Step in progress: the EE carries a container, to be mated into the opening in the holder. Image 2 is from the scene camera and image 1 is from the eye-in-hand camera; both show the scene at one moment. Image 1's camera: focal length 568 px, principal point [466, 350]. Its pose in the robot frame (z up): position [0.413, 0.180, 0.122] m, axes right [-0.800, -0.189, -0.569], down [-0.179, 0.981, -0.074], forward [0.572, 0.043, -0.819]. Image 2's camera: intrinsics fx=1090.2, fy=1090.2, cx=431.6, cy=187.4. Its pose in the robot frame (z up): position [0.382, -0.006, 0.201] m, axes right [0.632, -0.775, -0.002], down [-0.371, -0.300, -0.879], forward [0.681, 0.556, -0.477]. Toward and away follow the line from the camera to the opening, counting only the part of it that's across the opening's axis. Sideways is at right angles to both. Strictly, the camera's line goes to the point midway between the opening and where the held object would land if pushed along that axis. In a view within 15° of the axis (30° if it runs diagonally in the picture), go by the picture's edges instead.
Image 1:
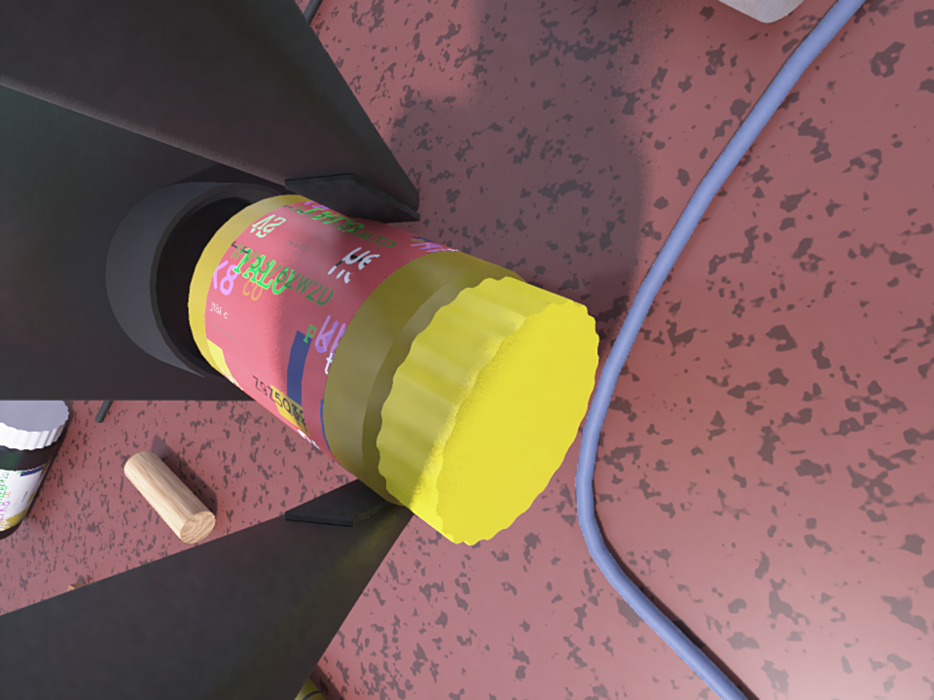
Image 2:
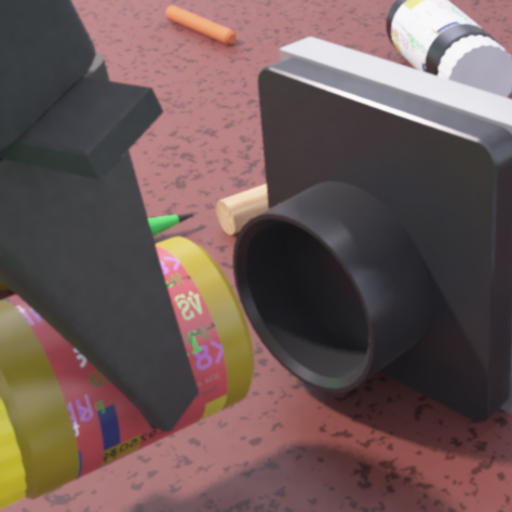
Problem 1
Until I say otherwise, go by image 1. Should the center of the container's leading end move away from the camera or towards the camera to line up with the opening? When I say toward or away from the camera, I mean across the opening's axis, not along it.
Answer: Away
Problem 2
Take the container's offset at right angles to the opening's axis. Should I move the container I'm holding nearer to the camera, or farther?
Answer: I should move it farther.
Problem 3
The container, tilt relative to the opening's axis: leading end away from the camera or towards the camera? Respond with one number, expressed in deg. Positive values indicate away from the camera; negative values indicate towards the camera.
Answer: 0
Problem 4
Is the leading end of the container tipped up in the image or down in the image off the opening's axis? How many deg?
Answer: Up, 11°
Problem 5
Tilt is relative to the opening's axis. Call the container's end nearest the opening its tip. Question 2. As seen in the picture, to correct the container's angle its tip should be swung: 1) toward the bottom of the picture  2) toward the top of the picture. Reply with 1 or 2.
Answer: 1
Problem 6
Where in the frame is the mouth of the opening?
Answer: [253, 286]
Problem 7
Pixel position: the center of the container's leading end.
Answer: [282, 292]
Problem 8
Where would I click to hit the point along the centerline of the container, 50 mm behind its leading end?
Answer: [442, 379]
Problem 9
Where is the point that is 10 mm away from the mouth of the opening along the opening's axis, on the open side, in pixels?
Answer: [275, 291]
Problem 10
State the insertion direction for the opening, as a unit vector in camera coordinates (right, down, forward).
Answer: [-0.80, -0.18, 0.57]
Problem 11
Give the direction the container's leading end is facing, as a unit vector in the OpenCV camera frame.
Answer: [-0.75, -0.37, 0.55]
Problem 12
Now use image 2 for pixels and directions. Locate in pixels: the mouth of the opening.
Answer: [299, 305]
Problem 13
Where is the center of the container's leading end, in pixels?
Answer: [211, 317]
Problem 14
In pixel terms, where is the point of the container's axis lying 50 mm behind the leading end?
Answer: [17, 398]
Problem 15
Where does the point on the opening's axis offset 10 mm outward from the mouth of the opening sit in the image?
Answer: [273, 321]
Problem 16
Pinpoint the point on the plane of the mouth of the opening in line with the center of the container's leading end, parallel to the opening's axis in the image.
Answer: [297, 266]
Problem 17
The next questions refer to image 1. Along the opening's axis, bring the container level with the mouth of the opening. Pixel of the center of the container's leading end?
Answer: [210, 277]
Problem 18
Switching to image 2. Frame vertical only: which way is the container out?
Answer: Toward the top
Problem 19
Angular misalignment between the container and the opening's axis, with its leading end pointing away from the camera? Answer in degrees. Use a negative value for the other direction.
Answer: -8
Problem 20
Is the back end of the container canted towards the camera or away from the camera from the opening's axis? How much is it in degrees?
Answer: Away, 8°
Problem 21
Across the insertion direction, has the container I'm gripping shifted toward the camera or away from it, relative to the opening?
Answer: It has shifted toward the camera.
